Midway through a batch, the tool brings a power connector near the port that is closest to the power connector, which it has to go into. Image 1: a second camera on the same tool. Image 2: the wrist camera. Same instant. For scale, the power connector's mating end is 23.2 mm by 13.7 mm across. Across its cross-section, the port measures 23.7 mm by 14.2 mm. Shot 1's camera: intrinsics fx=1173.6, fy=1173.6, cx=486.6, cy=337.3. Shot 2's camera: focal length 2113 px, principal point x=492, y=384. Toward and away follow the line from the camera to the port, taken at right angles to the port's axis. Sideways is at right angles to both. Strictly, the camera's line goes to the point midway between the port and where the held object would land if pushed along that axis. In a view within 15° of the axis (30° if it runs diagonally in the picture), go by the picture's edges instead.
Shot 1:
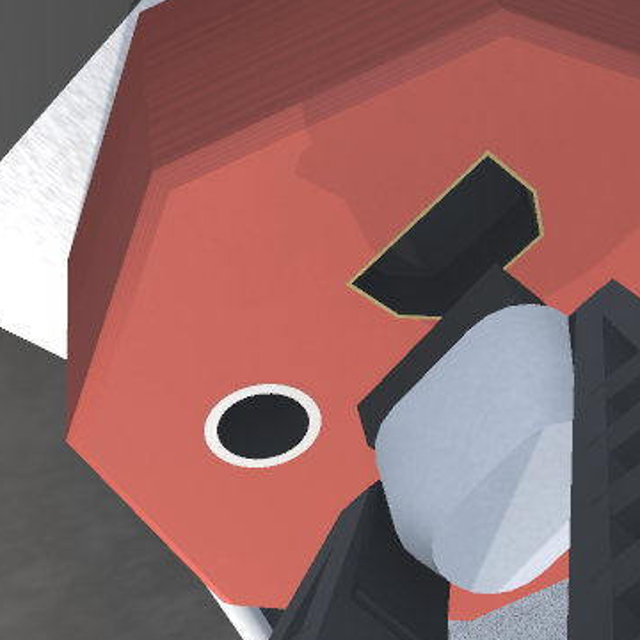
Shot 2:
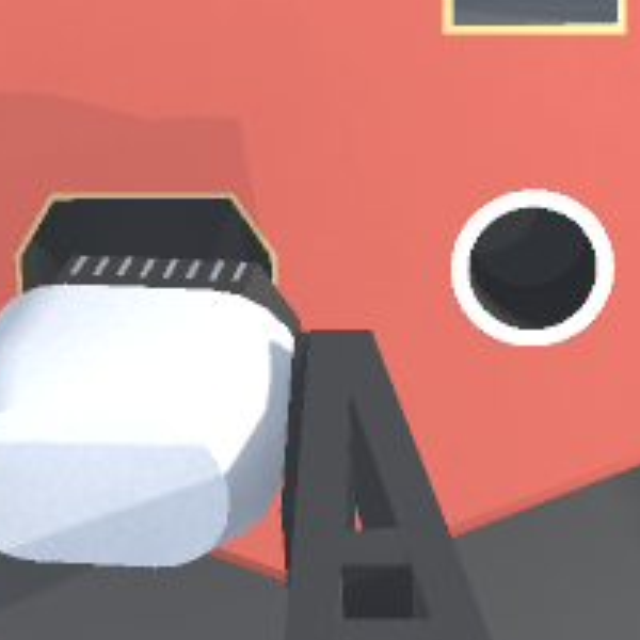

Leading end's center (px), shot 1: x=466, y=365
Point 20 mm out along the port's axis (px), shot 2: x=116, y=340
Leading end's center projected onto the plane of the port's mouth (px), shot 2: x=193, y=268
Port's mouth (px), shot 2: x=146, y=271
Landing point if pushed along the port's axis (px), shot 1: x=432, y=273
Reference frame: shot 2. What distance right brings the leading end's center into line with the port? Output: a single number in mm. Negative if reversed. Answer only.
-4
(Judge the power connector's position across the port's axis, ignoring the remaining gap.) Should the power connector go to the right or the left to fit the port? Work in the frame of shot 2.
It should go to the left.
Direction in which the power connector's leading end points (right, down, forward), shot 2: [0.10, -0.47, 0.88]
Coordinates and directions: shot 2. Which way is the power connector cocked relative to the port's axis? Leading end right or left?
Right
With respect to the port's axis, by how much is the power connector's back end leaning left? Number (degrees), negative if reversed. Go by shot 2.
3
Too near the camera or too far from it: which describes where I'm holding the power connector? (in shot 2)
Too near the camera.
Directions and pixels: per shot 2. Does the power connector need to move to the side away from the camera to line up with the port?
Yes
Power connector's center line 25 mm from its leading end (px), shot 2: x=95, y=474
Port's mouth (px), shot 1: x=456, y=249
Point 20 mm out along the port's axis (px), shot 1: x=498, y=353
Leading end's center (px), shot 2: x=171, y=328
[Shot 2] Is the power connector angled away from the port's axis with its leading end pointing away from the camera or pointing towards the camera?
Towards
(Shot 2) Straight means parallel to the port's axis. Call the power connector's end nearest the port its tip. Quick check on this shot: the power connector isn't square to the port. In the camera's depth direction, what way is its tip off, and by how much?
Toward the camera, 10°
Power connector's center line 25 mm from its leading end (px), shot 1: x=525, y=495
